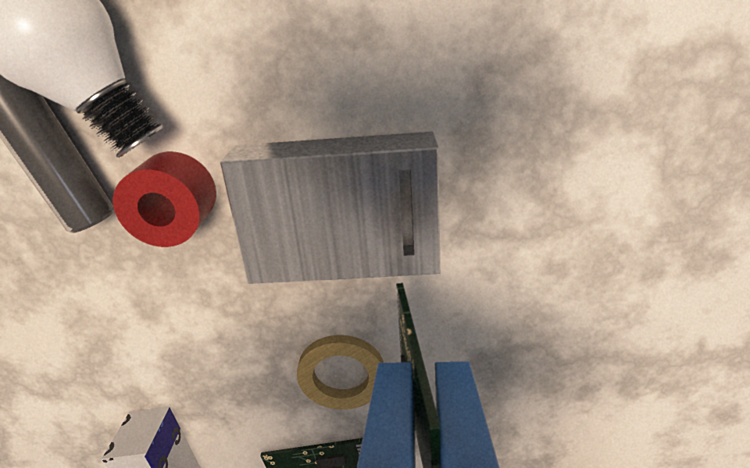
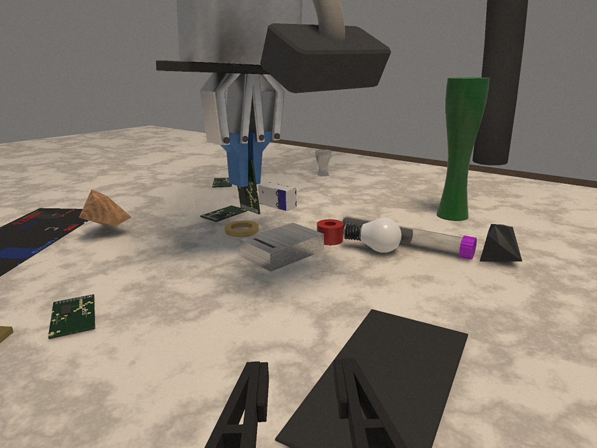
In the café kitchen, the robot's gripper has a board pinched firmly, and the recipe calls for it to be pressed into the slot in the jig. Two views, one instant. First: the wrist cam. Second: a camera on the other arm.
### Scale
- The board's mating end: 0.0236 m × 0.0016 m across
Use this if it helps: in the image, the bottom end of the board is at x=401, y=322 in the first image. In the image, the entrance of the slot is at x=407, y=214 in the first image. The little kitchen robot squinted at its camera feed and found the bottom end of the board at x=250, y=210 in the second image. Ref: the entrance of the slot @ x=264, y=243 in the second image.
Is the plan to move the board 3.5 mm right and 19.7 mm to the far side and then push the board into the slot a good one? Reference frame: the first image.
Not yet. That move goes the wrong way. Swing the board's back end 6° left, pivoting on its tip. Move the board 3.5 mm right and 19.7 mm to the near side. Then guide it straight in.
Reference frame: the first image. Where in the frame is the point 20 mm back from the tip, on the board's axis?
x=415, y=381
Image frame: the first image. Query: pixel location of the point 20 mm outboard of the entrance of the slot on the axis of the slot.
x=411, y=251
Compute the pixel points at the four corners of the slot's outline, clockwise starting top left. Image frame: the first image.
x=398, y=170, x=410, y=169, x=414, y=255, x=403, y=255
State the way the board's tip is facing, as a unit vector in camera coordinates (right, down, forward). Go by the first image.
[-0.09, -0.45, 0.89]
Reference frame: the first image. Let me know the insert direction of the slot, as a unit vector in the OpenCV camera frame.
[0.01, -0.45, 0.89]
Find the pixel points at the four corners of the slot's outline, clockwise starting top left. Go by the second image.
x=252, y=239, x=255, y=238, x=276, y=247, x=273, y=248
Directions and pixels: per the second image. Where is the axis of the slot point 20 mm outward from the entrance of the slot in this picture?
x=263, y=217
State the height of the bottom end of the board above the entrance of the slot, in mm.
20.0 mm
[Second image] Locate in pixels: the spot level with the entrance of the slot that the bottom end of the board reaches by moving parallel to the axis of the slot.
x=251, y=235
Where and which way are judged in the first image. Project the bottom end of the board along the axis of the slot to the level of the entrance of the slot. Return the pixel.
x=399, y=278
